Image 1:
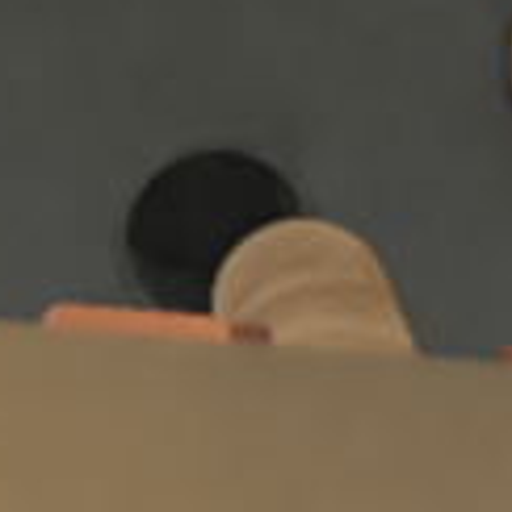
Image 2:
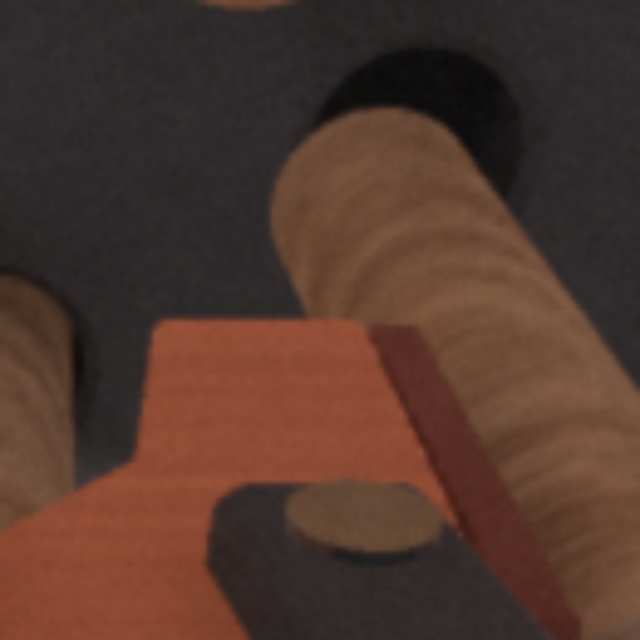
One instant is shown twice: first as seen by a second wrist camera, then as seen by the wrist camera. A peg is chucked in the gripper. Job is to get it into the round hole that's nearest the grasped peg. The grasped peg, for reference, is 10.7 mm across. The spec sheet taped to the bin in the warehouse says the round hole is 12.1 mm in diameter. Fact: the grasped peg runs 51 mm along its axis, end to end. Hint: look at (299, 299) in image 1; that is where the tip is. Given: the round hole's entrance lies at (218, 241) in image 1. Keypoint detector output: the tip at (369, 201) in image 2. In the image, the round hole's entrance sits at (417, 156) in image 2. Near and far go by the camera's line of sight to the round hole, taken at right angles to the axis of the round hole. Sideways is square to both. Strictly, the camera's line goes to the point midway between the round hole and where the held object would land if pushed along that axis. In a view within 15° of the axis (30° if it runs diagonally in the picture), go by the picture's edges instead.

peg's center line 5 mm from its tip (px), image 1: (307, 325)
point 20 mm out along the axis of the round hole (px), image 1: (265, 346)
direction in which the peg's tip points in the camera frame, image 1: [-0.04, -0.24, 0.97]
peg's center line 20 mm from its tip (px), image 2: (460, 357)
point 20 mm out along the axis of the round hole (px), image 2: (476, 292)
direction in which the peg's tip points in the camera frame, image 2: [0.00, -0.49, 0.87]
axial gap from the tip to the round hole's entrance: 9.3 mm
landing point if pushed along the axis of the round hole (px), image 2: (349, 144)
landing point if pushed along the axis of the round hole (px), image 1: (275, 254)
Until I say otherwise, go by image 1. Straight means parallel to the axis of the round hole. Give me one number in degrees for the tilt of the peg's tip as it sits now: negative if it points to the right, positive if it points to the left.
-4°
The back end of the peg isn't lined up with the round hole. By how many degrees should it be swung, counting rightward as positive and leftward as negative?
+4°
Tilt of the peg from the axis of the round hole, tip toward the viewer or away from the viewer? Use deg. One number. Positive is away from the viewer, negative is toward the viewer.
2
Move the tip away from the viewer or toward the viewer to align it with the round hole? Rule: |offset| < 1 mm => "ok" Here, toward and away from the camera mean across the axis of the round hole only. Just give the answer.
toward
